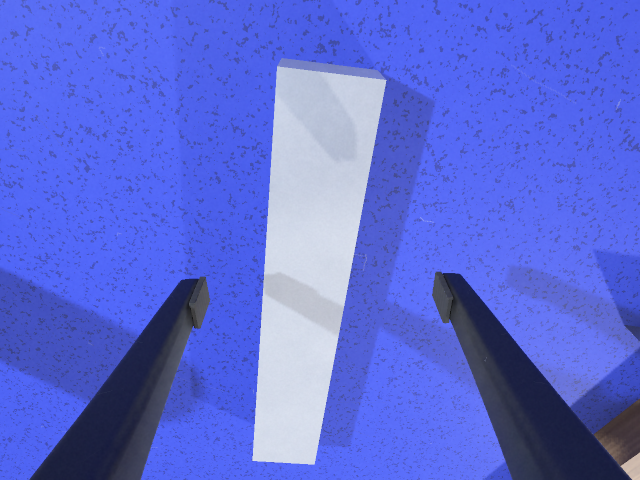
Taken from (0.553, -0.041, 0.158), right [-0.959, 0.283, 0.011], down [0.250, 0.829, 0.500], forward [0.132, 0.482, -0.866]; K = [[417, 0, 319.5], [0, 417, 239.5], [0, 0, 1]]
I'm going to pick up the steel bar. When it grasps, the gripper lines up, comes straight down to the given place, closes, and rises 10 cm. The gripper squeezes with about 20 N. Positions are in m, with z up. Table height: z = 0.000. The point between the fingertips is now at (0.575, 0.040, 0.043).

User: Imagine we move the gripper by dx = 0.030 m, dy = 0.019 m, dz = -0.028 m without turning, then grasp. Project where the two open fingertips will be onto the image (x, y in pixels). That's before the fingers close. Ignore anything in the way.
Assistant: (175, 300) and (353, 297)

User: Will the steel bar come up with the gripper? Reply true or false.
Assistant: true
